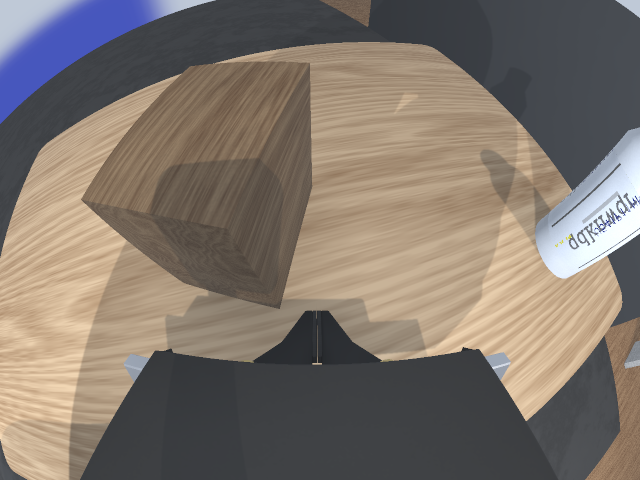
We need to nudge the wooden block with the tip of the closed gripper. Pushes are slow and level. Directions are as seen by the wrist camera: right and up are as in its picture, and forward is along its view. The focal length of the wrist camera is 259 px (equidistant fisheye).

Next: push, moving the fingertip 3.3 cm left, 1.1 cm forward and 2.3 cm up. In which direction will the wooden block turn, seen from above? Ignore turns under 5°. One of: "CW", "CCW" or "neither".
CW

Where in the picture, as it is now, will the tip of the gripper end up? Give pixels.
(249, 259)

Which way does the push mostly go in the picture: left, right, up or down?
left

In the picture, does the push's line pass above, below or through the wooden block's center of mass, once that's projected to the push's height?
Below it
